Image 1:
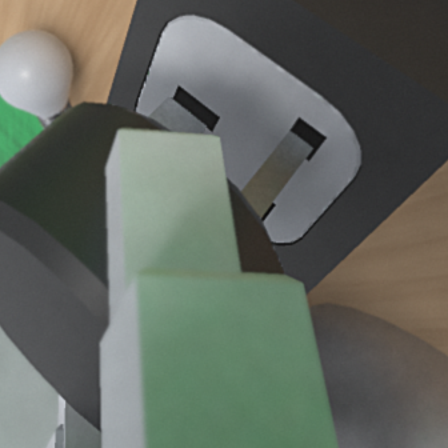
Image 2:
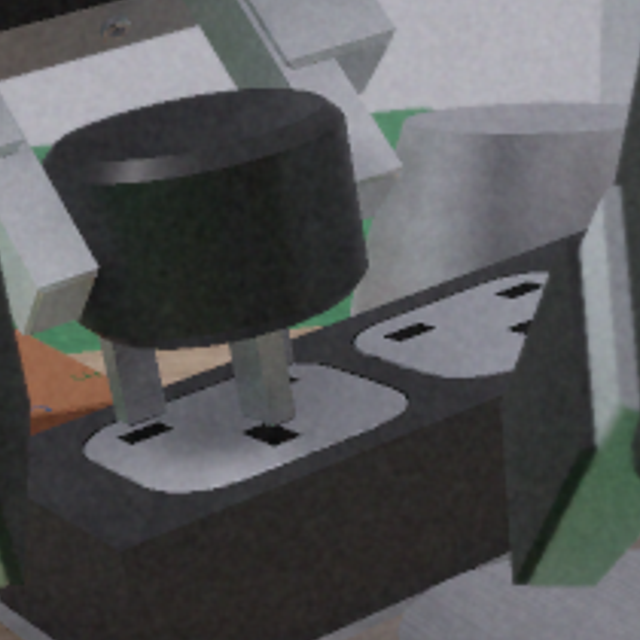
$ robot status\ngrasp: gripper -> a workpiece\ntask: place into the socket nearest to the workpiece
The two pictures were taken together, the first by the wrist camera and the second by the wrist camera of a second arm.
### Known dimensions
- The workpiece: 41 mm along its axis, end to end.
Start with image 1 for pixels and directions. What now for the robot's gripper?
It's lined up and straight, so slide it straight in.
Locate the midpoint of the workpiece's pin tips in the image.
[222, 144]
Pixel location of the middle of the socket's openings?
[231, 136]
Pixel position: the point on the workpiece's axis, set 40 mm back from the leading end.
[57, 331]
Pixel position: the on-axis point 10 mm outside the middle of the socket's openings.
[197, 175]
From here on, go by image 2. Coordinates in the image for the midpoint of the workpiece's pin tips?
[241, 407]
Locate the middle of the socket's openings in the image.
[243, 422]
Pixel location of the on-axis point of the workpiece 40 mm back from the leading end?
[188, 130]
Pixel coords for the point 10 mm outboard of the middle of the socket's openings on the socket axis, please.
[230, 356]
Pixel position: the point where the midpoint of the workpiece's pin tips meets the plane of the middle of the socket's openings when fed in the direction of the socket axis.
[244, 422]
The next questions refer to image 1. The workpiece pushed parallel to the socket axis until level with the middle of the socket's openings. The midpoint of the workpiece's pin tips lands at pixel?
[230, 135]
